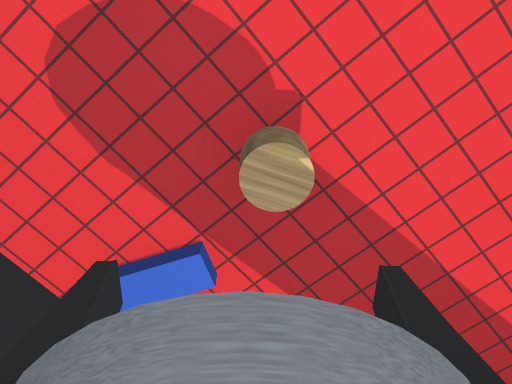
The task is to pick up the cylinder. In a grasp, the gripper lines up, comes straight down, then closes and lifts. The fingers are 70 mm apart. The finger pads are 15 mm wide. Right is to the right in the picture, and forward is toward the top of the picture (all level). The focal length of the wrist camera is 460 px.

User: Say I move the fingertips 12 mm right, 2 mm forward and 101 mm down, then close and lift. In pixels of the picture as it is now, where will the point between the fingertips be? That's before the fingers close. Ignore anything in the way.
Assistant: (276, 150)

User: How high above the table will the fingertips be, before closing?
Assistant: 18 mm

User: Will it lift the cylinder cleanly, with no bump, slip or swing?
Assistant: Yes.

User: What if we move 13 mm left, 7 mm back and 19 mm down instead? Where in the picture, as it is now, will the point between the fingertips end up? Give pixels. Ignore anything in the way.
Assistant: (209, 265)

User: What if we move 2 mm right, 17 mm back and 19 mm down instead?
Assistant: (256, 289)
